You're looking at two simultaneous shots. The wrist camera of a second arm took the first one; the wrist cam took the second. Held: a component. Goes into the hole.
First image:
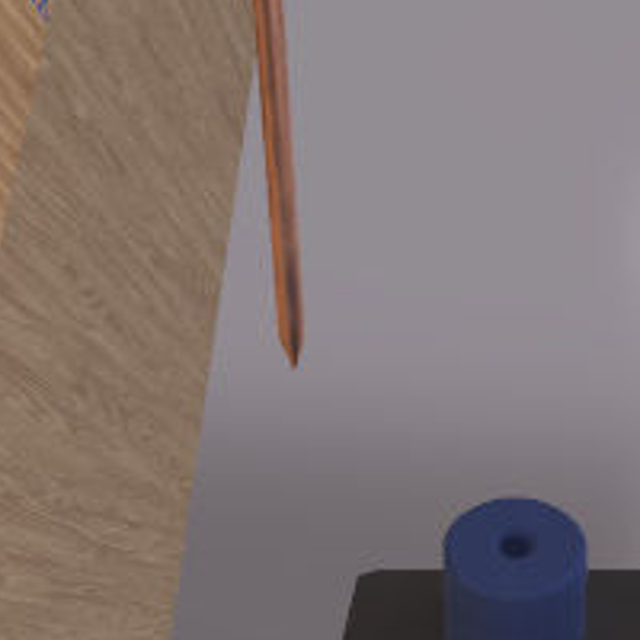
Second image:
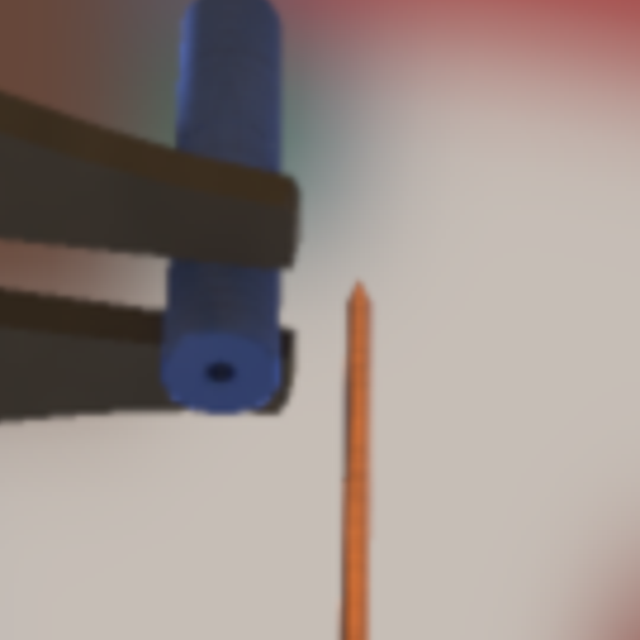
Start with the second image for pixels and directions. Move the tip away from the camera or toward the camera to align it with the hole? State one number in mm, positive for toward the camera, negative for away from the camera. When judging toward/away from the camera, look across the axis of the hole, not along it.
-16.1
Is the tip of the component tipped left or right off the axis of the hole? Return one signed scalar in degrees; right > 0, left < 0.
2
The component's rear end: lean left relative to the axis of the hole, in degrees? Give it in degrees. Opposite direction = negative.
2
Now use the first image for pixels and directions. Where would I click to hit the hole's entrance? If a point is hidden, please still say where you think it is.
[514, 542]
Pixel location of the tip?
[294, 367]
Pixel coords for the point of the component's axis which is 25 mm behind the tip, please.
[272, 62]
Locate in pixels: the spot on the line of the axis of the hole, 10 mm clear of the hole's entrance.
[515, 423]
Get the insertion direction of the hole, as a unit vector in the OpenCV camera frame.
[0.00, 0.92, 0.39]
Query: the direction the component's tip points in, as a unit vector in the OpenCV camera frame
[-0.01, 0.91, 0.42]
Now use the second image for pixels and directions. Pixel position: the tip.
[359, 280]
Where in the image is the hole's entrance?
[220, 375]
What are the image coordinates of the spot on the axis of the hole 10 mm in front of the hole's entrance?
[217, 461]
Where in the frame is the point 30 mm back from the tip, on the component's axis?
[355, 580]
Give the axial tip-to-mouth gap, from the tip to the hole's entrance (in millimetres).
6.9 mm
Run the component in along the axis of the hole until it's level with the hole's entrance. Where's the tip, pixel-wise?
[357, 223]
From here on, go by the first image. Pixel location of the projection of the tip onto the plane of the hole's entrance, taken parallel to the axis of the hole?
[299, 443]
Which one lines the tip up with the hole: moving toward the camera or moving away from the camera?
Toward
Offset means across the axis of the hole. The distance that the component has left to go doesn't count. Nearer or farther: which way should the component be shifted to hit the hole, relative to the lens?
Nearer
